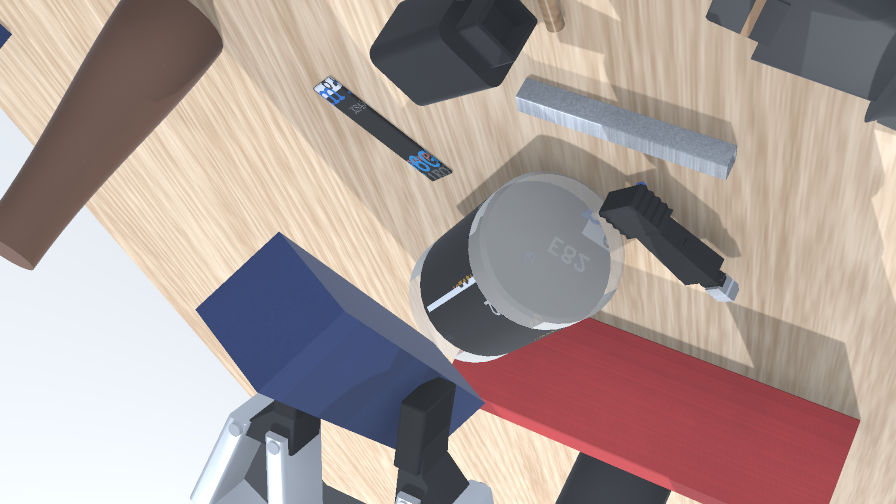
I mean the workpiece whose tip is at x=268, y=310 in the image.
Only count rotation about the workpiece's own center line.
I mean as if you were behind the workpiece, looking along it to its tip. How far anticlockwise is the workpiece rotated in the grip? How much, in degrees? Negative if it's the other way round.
26
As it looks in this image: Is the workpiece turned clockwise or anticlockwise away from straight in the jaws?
Clockwise
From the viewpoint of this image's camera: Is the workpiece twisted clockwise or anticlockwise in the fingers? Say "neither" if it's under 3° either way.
Clockwise
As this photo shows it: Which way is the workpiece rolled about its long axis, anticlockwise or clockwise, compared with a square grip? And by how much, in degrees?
Clockwise, 26°
